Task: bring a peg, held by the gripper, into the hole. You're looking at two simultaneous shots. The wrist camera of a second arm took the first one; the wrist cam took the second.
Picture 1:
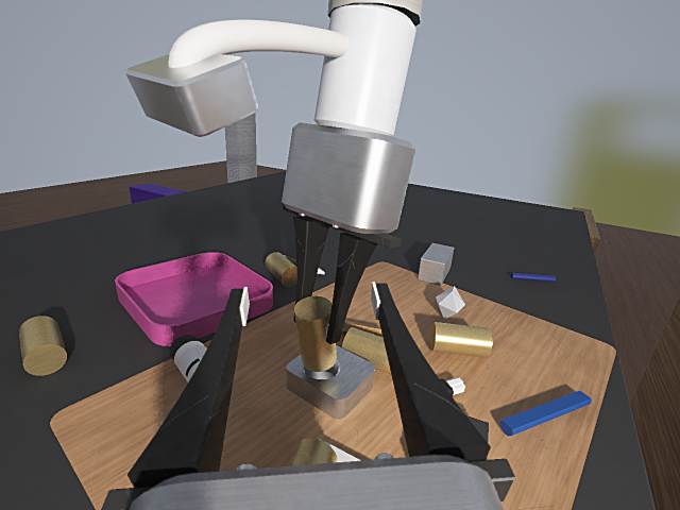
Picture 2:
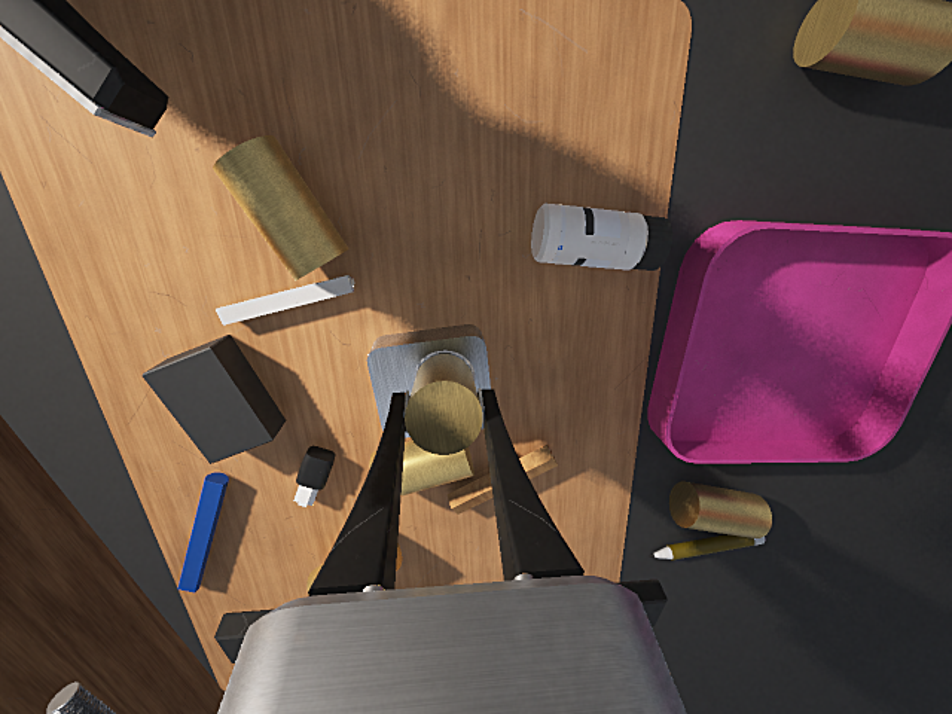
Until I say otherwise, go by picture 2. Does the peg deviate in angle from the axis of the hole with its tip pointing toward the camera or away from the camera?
away
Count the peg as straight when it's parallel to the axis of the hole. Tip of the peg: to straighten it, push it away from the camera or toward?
Toward
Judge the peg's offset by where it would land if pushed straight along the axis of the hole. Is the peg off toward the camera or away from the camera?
toward the camera
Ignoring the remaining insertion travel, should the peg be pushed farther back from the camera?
Yes.
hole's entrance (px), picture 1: (321, 366)
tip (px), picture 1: (319, 358)
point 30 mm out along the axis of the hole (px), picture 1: (322, 337)
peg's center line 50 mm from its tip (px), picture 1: (313, 313)
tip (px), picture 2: (444, 382)
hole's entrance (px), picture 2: (444, 379)
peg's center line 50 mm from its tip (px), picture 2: (444, 414)
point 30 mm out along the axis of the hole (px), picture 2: (445, 406)
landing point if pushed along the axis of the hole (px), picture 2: (444, 374)
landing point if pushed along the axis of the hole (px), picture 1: (318, 367)
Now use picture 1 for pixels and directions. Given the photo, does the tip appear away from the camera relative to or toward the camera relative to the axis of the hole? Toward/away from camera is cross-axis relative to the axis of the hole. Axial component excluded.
toward
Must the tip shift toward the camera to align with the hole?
no
